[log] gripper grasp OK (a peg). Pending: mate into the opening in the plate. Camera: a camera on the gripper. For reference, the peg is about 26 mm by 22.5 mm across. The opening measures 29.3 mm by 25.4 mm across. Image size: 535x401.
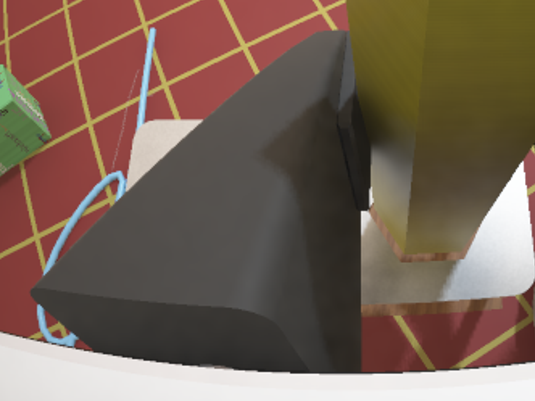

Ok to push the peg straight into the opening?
Yes. It's lined up and straight, so push it straight in.

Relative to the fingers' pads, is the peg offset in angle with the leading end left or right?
left
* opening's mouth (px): [429, 209]
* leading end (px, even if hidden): [429, 207]
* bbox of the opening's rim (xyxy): [371, 158, 486, 262]
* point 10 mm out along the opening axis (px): [431, 197]
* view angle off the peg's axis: 15 deg
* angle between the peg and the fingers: 68 deg

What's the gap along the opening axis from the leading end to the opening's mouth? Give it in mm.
Hard to tell from nearly end-on: roughly 0 to 4 mm. A side view would help.
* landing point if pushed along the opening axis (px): [429, 208]
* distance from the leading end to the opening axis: 0.1 mm
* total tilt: 0 deg
